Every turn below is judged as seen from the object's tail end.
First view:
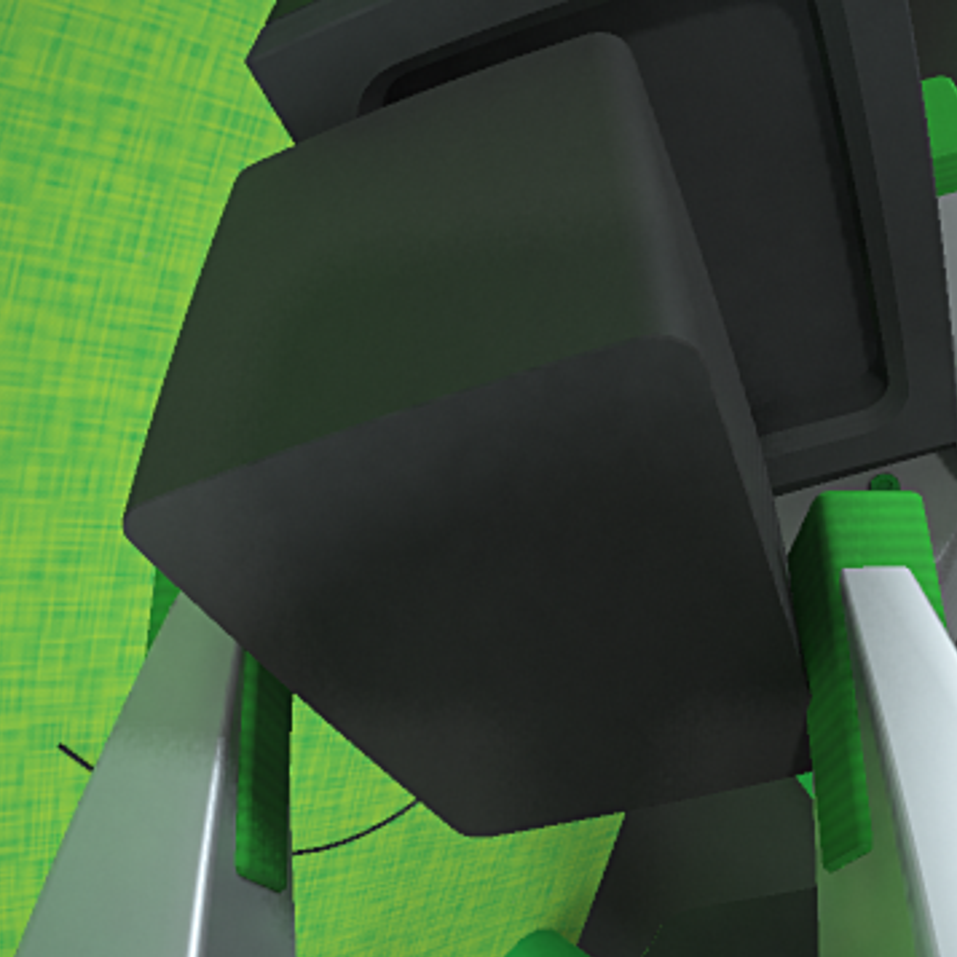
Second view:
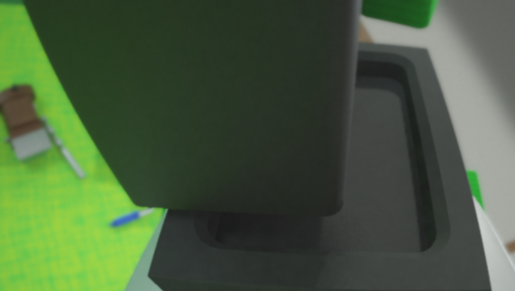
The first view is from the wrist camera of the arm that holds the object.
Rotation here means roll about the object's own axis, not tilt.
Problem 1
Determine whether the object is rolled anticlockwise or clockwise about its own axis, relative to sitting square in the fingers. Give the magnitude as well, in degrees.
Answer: anticlockwise, 20°

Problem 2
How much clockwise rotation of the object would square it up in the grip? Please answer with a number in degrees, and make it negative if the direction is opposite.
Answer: 20

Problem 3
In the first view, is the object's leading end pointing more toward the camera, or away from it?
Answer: away
